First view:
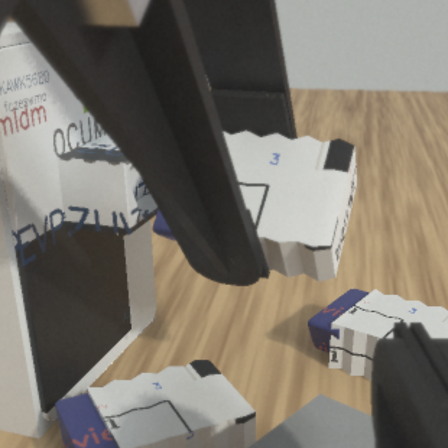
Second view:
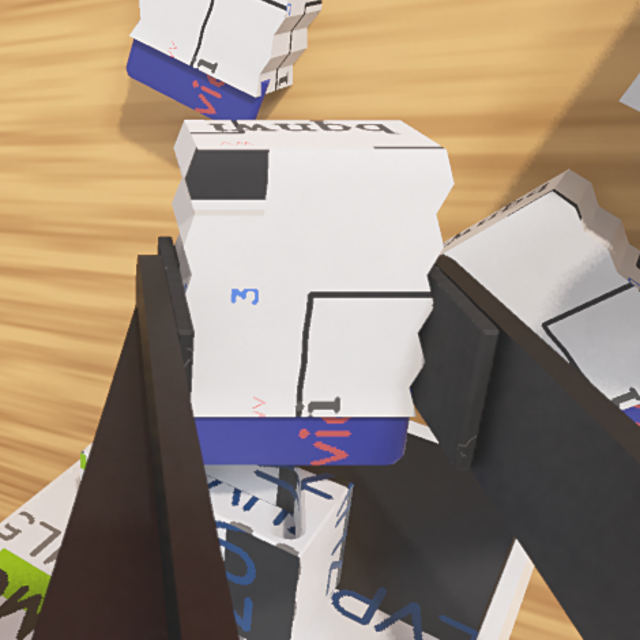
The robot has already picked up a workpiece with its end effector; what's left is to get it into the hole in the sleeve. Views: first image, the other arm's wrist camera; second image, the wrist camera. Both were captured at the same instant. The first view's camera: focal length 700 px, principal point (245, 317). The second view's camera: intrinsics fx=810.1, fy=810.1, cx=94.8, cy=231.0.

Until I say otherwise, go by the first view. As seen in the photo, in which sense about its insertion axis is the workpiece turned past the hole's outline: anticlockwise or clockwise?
anticlockwise

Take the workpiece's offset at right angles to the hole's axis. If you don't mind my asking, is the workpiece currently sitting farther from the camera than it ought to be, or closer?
closer

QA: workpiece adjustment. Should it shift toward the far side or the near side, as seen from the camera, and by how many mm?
Far side, 10.9 mm

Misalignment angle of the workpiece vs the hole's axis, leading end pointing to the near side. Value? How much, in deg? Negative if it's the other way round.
0.6
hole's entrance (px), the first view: (158, 180)
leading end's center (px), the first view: (176, 193)
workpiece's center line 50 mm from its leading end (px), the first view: (341, 211)
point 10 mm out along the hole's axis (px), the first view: (187, 182)
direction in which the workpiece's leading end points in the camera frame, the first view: [-0.95, -0.15, 0.27]
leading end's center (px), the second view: (277, 437)
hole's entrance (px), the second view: (212, 465)
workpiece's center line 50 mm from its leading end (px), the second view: (305, 140)
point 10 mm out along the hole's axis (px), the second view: (216, 418)
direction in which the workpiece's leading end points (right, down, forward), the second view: [0.00, 0.94, 0.35]
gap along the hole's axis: 11.1 mm
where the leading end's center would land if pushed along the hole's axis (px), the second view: (272, 491)
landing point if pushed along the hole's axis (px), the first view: (142, 190)

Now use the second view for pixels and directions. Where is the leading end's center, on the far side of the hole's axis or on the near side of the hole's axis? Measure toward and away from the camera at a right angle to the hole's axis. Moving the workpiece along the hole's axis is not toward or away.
near side

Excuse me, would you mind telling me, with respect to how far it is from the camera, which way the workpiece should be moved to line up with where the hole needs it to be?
Farther from the camera
